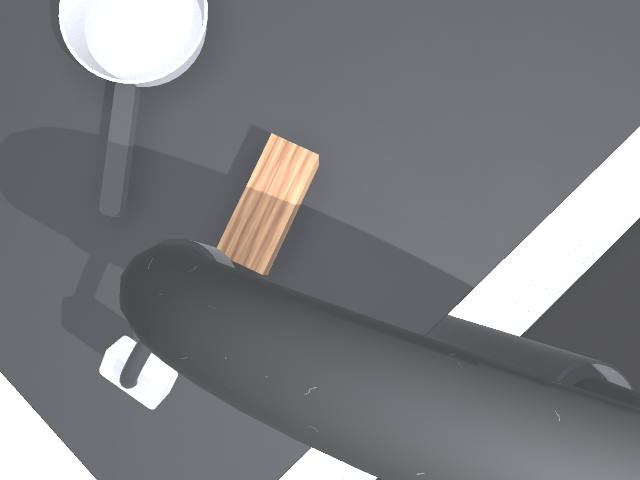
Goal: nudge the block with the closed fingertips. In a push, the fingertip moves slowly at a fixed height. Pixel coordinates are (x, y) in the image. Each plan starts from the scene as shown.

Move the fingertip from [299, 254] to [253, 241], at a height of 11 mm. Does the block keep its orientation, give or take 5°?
No.

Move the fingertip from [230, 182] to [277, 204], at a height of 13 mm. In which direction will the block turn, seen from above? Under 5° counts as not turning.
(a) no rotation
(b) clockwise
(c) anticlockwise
b

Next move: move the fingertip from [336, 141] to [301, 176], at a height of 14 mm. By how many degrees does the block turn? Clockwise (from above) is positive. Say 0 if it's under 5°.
0
